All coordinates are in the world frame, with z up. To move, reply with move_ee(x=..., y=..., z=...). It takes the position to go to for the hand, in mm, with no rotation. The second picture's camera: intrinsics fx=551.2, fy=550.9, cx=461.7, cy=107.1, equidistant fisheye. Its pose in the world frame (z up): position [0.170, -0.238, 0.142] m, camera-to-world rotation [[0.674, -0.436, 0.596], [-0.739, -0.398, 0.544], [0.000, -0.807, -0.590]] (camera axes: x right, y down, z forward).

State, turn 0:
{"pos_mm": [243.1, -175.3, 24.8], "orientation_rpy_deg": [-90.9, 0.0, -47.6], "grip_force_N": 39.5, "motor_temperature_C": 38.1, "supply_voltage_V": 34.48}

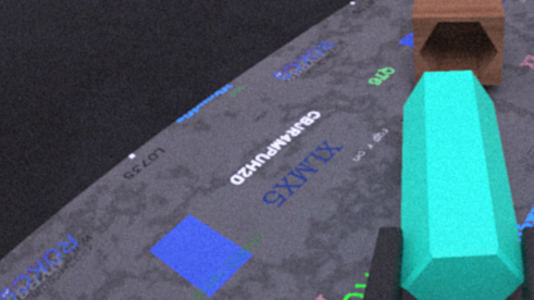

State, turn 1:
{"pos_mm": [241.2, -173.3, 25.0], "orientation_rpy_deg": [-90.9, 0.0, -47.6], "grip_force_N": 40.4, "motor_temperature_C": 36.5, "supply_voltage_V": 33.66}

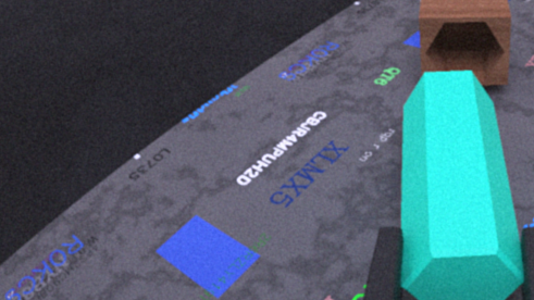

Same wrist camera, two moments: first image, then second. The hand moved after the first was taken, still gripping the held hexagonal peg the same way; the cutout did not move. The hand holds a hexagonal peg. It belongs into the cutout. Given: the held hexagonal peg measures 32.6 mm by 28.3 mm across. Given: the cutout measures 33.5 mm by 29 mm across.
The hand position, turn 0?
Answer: [243.1, -175.3, 24.8]
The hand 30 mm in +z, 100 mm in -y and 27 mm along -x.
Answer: move_ee(x=214.2, y=-273.3, z=55.0)
